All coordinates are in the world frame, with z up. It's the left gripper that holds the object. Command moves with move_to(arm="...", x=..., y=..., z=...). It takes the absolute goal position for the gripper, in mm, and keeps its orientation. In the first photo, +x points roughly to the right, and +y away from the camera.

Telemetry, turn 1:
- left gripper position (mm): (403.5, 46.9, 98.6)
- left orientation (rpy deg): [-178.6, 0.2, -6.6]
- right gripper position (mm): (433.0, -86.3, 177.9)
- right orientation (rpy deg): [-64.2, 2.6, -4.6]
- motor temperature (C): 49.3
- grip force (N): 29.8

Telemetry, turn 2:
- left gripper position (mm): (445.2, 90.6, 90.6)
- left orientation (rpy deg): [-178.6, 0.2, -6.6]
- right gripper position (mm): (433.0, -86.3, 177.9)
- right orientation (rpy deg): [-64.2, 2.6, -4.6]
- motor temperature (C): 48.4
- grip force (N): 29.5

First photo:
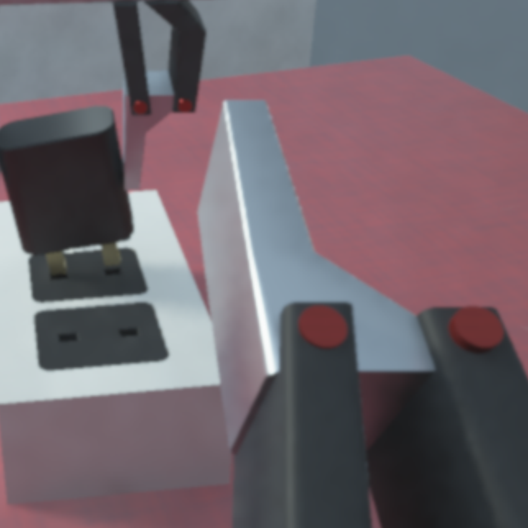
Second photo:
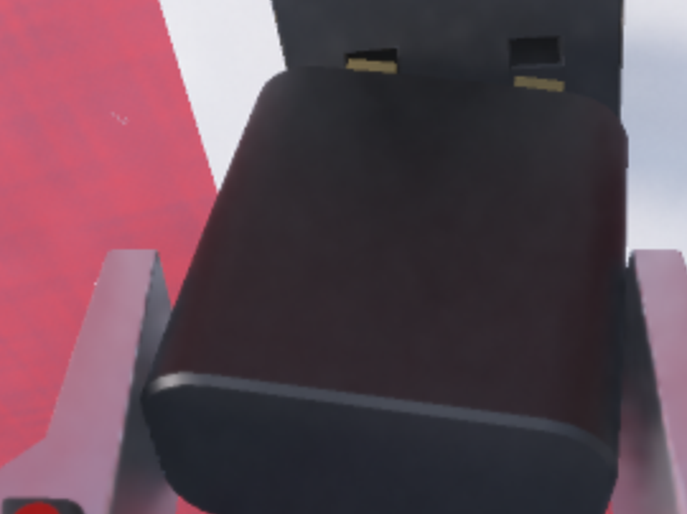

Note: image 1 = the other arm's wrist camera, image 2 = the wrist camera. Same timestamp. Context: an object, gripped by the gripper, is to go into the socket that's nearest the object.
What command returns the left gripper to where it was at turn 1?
move_to(arm="left", x=403.5, y=46.9, z=98.6)
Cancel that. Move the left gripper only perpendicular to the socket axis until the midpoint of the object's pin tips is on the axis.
move_to(arm="left", x=445.3, y=91.5, z=90.6)
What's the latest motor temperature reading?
48.4 C
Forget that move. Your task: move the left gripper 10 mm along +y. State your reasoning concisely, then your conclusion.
Now at (445.2, 90.6, 90.6)
Move by (0.0, 10.0, 0.0)
x: 445.2 + 0.0 = 445.2
y: 90.6 + 10.0 = 100.6
z: 90.6 + 0.0 = 90.6
=> move_to(arm="left", x=445.2, y=100.6, z=90.6)
